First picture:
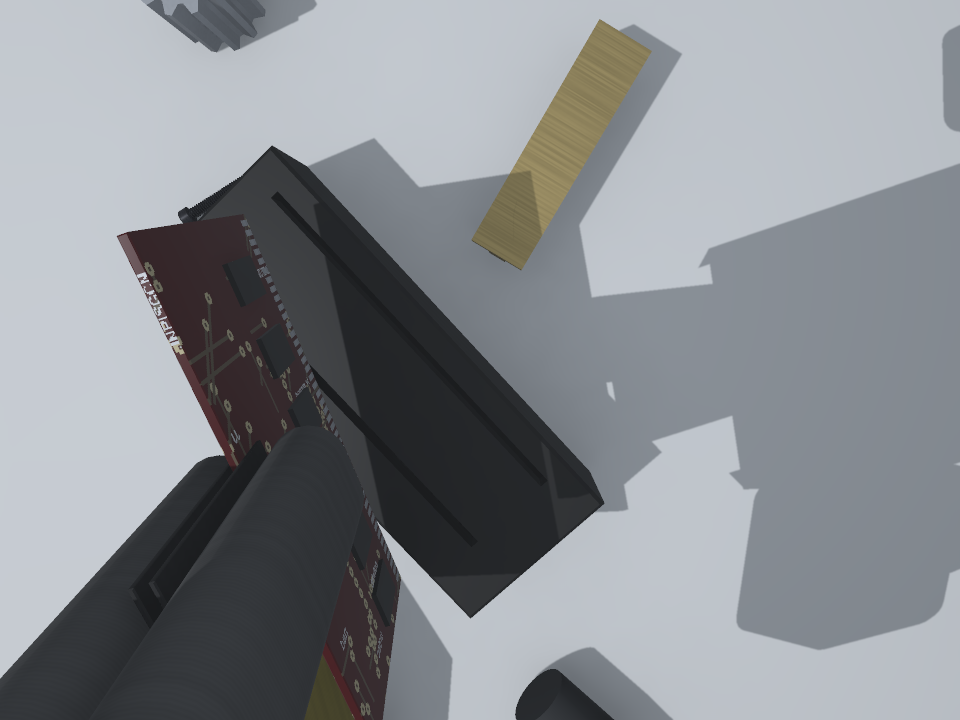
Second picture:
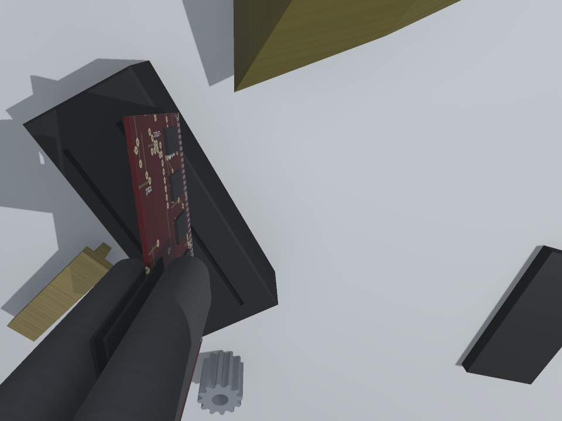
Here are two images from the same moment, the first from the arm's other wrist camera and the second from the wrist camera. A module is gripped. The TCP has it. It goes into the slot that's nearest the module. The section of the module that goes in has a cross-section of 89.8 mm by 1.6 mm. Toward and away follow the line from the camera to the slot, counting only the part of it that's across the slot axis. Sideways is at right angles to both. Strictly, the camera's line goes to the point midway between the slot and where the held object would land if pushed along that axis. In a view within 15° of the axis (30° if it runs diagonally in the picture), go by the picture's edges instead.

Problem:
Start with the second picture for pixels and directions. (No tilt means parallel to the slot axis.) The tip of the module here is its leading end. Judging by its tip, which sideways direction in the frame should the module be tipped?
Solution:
Left
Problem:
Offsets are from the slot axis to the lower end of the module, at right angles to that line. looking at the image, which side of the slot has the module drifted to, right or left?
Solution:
right
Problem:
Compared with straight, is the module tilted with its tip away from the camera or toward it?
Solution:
It's tilted with its tip away from the camera.
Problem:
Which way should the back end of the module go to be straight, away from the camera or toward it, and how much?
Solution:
Away from the camera, 9 degrees.
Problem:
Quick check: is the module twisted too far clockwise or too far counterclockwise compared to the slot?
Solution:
clockwise
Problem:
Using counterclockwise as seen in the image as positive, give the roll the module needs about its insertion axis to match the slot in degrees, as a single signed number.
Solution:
24
